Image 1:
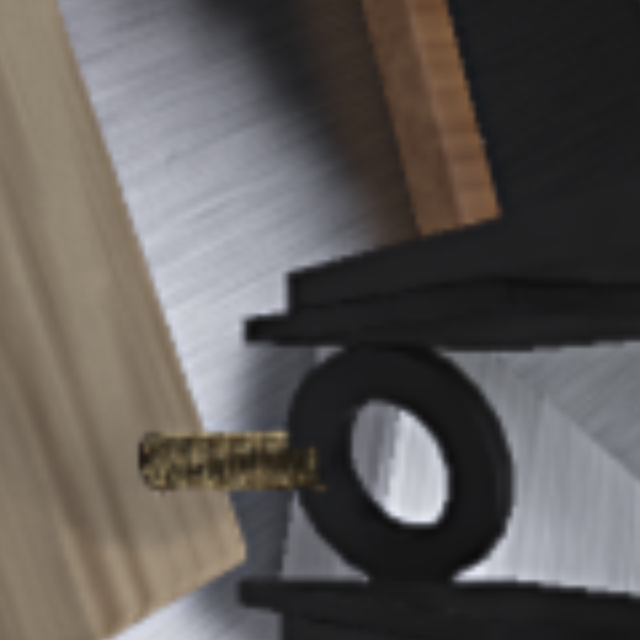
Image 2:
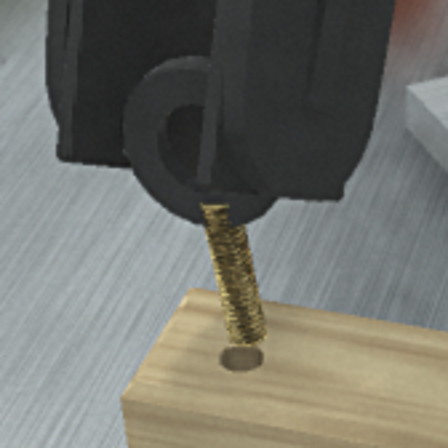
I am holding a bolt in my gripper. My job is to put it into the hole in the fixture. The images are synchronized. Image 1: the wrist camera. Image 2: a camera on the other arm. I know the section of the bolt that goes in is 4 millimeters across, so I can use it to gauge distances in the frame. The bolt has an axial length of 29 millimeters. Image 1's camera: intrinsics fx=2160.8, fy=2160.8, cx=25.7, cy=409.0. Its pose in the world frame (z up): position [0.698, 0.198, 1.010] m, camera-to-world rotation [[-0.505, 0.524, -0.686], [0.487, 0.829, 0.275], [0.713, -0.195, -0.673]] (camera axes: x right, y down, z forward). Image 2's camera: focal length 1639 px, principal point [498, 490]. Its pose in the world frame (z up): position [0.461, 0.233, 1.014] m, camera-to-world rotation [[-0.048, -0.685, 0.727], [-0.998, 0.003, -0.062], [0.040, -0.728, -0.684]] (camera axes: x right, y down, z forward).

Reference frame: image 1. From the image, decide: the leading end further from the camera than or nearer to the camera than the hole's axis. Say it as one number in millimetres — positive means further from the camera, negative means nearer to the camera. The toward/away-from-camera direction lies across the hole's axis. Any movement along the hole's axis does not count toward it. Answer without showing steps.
-1
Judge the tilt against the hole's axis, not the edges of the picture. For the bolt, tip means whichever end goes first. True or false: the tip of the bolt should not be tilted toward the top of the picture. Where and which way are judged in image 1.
True
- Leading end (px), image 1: [161, 460]
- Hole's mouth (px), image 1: [159, 462]
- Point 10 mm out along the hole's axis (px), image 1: [269, 436]
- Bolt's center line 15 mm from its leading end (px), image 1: [329, 462]
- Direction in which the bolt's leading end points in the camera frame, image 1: [-0.69, 0.01, 0.72]
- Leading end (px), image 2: [248, 337]
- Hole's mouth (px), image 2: [241, 357]
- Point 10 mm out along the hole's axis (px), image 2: [234, 275]
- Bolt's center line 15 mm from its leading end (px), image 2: [218, 199]
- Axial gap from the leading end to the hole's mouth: 1 mm
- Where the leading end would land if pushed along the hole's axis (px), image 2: [249, 349]
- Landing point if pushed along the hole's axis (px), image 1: [145, 463]
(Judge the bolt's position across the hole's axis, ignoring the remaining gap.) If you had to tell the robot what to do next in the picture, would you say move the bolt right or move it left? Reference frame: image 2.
I'd say move it left.
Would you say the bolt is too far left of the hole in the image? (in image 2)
No
